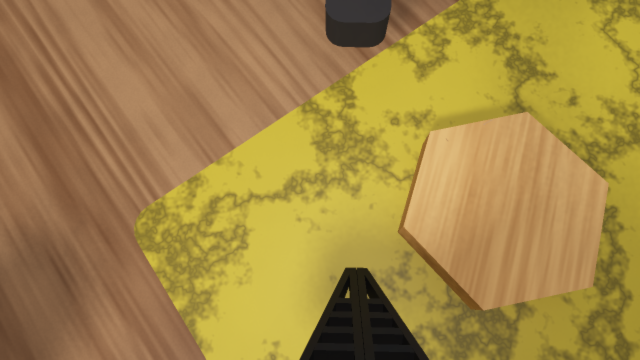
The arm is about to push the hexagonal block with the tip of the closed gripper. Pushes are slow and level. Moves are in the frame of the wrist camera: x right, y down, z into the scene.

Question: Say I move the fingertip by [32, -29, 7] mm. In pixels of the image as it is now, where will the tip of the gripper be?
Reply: [431, 199]

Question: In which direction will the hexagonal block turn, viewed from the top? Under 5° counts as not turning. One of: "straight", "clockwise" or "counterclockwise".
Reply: clockwise
